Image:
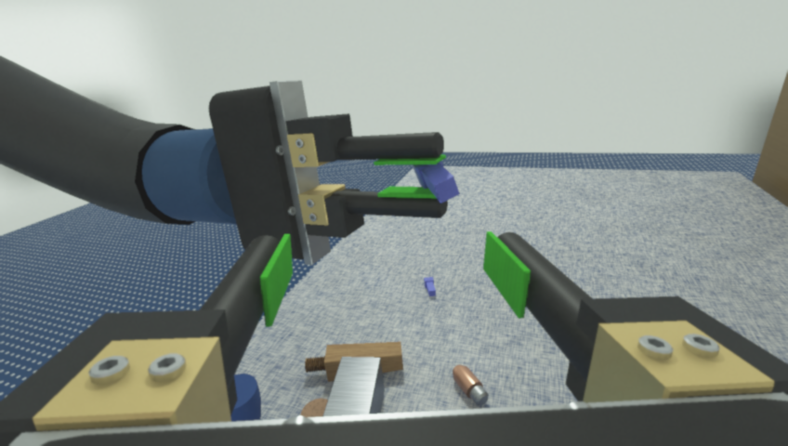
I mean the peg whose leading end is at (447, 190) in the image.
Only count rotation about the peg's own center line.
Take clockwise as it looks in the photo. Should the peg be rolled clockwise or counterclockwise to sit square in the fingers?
Clockwise
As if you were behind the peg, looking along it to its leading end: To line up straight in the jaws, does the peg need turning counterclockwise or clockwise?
Counterclockwise
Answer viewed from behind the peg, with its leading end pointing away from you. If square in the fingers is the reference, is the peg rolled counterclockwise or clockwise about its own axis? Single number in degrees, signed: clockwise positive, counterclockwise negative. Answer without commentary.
18
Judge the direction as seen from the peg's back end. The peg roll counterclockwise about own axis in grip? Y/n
No
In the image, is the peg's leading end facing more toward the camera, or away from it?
Toward
